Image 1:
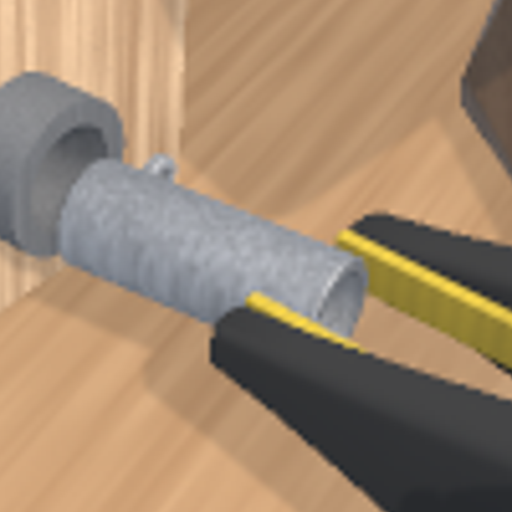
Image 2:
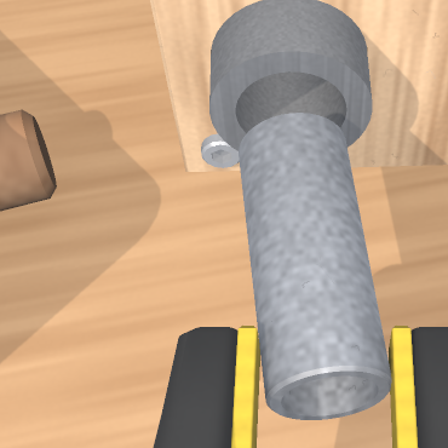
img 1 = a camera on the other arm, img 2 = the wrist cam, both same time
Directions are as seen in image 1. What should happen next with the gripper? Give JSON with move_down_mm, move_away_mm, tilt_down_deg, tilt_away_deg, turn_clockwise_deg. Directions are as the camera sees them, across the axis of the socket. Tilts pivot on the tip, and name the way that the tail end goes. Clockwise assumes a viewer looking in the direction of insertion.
{"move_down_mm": -2.1, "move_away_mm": -1.9, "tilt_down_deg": 3, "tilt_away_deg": -4, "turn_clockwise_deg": 0}
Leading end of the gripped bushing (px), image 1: (91, 211)
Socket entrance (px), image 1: (69, 179)
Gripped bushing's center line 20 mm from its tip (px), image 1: (252, 278)
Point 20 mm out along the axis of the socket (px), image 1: (220, 252)
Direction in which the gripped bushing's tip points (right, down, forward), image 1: [-0.84, -0.35, 0.40]
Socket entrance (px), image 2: (291, 112)
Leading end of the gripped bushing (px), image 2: (292, 150)
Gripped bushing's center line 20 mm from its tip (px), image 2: (315, 303)
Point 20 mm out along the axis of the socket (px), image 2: (296, 264)
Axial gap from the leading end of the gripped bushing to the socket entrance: 3.1 mm
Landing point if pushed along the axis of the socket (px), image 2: (291, 129)
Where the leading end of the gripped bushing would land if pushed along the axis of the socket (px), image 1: (69, 201)
